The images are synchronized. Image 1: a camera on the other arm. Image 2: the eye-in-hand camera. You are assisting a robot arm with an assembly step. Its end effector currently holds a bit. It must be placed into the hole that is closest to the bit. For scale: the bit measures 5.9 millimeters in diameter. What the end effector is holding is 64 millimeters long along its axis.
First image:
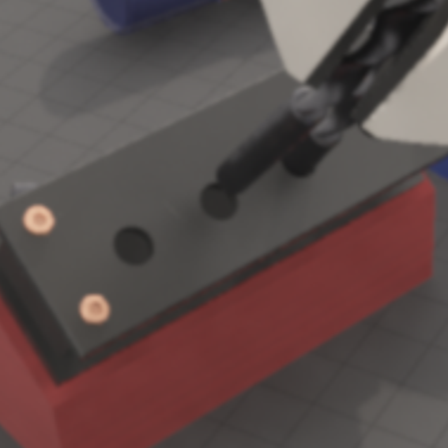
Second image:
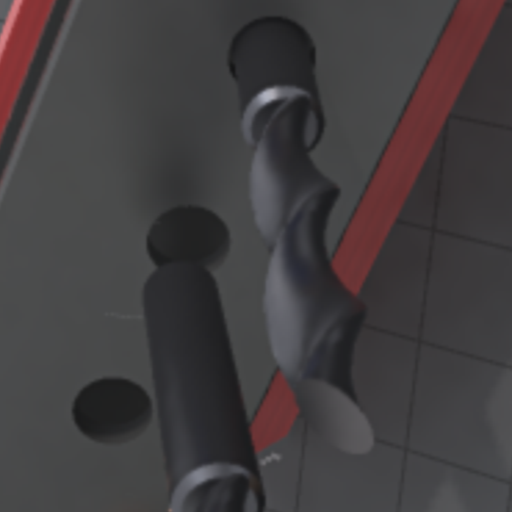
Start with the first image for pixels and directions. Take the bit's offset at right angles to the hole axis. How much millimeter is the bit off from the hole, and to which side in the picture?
0.7 mm to the left
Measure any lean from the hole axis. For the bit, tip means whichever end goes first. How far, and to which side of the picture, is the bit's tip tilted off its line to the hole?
5° to the left
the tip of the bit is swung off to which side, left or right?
left
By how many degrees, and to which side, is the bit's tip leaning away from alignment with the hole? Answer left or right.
5 degrees, left
